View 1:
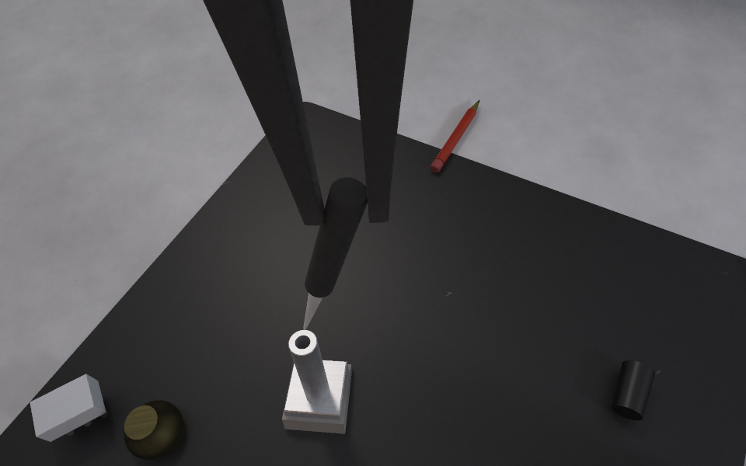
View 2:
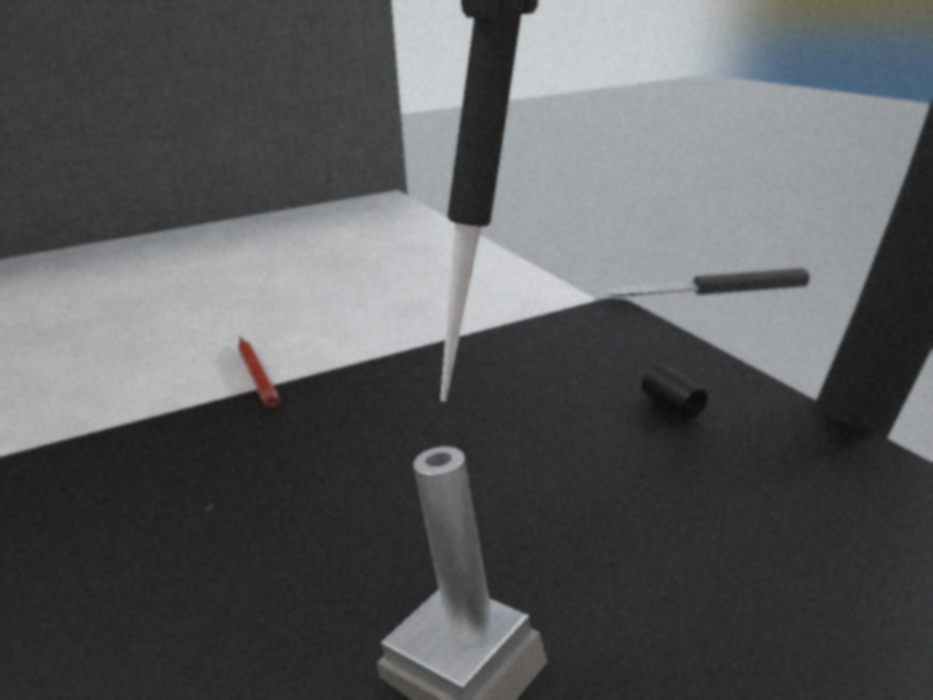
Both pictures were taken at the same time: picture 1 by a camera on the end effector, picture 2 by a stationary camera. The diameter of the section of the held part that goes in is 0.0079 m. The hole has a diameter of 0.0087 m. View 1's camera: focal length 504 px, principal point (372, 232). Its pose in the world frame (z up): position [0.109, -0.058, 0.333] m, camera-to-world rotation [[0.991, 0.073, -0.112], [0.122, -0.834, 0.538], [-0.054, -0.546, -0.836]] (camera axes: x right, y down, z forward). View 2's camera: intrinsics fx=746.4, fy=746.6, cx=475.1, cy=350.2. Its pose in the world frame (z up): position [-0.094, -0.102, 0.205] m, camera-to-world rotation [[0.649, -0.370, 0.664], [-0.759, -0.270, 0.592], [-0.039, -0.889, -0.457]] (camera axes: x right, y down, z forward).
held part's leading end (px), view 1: (304, 328)
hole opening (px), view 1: (302, 342)
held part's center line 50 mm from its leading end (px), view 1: (317, 289)
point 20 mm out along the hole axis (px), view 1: (297, 323)
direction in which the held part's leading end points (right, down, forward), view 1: [-0.23, 0.51, 0.83]
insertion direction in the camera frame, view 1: [0.04, 0.65, 0.75]
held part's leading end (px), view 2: (443, 400)
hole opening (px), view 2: (438, 459)
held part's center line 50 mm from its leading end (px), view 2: (466, 239)
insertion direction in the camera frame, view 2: [0.14, 0.92, 0.38]
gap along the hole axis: 19.3 mm
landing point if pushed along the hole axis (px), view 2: (453, 454)
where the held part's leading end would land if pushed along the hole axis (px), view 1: (309, 346)
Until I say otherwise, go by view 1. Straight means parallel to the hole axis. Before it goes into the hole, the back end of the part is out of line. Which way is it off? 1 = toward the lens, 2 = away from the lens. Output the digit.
1
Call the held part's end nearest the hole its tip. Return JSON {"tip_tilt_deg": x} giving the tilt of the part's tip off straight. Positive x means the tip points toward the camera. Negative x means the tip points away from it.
{"tip_tilt_deg": -14}
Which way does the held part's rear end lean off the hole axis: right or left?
right
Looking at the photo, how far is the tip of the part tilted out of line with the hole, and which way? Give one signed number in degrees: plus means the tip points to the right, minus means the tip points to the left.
-12°
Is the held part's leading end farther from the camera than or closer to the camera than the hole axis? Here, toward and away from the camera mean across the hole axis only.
closer
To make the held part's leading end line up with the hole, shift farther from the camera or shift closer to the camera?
farther
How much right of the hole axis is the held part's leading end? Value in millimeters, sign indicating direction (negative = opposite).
3.1
